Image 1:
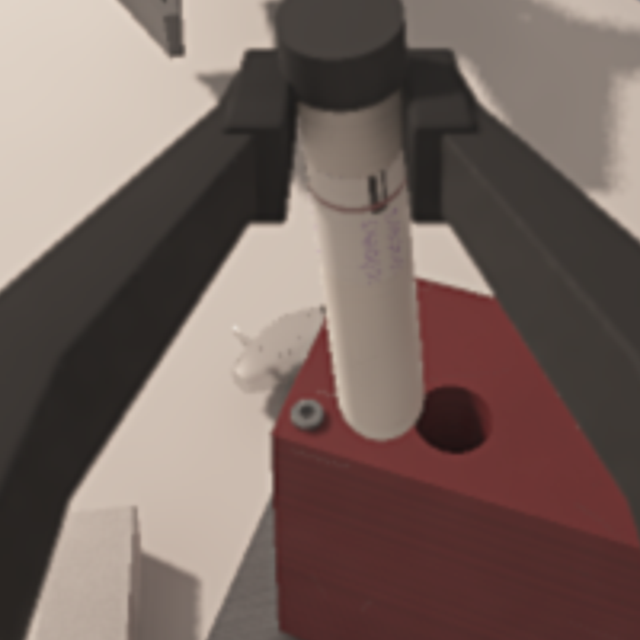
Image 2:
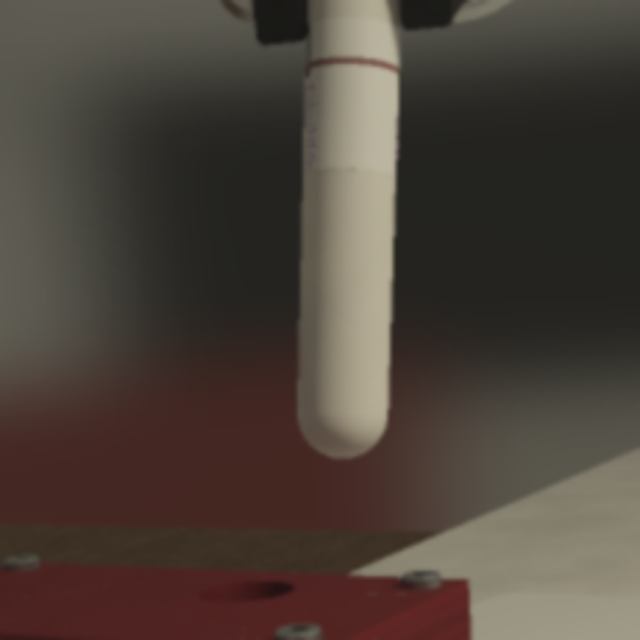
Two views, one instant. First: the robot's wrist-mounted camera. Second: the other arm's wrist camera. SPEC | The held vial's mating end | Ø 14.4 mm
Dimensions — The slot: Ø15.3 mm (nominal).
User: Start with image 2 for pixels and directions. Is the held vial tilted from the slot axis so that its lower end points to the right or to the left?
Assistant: left
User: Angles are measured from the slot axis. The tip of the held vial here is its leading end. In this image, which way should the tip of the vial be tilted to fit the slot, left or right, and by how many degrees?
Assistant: Right, 6 degrees
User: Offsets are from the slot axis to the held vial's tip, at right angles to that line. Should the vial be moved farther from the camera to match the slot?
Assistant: No
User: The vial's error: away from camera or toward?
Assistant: Away from the camera.
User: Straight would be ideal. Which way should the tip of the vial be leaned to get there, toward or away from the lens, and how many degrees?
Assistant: Away from the lens, 5°
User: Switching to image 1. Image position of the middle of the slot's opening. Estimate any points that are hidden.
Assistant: [453, 418]
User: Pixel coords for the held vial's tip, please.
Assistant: [383, 417]
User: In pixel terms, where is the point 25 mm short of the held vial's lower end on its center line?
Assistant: [373, 324]
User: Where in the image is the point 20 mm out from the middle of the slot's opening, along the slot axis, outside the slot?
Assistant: [457, 342]
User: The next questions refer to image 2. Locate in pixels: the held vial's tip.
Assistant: [341, 457]
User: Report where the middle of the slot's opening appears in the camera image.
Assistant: [246, 591]
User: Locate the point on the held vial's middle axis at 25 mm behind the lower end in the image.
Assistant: [345, 298]
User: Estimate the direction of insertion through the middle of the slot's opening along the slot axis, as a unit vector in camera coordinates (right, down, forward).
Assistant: [0.07, 0.97, 0.24]
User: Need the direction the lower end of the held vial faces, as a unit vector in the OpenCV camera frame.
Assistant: [-0.03, 0.99, 0.15]
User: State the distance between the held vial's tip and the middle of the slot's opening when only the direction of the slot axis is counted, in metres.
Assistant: 0.0185
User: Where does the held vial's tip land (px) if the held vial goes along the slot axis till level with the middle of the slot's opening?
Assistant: [349, 569]
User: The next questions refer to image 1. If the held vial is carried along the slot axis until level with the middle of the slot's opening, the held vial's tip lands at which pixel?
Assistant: [382, 489]
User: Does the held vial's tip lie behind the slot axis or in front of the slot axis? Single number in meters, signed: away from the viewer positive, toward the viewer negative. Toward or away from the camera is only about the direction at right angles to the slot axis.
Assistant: -0.0159
